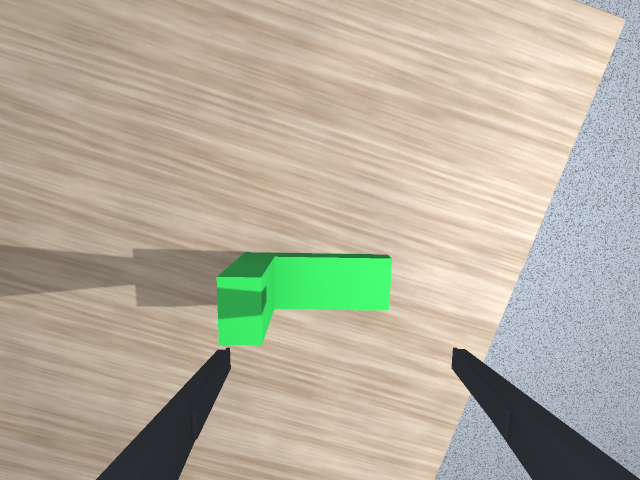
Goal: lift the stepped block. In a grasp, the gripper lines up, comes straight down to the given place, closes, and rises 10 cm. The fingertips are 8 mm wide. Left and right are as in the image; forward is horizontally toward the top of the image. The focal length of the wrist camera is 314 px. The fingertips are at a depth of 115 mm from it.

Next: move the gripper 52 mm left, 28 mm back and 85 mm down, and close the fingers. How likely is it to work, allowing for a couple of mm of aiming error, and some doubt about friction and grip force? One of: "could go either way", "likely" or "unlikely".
could go either way

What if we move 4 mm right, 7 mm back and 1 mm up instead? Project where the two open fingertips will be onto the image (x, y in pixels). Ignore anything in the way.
(241, 377) and (461, 376)

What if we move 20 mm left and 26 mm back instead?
(181, 422) and (395, 421)

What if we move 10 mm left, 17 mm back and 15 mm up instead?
(189, 430) and (436, 429)

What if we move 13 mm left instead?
(193, 358) and (415, 357)
